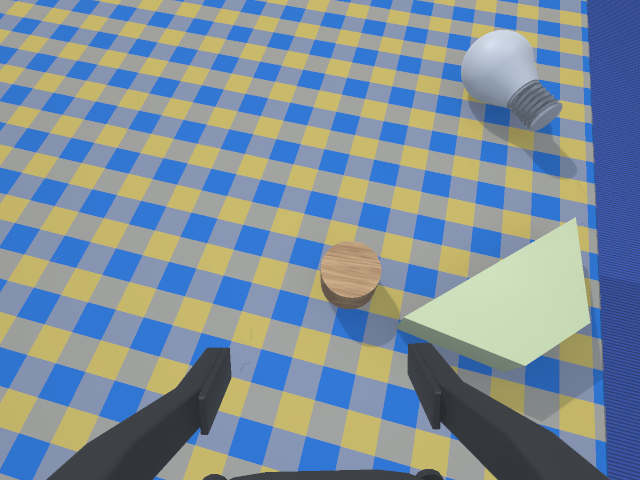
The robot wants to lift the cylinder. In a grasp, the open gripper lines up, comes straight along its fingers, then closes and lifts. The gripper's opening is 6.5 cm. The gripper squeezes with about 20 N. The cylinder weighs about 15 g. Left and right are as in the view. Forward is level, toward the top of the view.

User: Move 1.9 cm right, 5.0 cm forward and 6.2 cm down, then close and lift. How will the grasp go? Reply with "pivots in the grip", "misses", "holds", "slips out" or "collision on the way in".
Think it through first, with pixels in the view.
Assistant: Open fingertips: (295, 287) and (410, 284)
Their height above the table: 3.1 cm
Way in: clear.
Between the pads: nothing. They close 0.3 cm short of it.
Answer: misses

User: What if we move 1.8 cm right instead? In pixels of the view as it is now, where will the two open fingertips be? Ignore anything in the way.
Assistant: (279, 362) and (455, 358)

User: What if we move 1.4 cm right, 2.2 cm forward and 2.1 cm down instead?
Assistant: (278, 316) and (425, 313)

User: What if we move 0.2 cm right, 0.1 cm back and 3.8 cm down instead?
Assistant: (251, 376) and (394, 372)
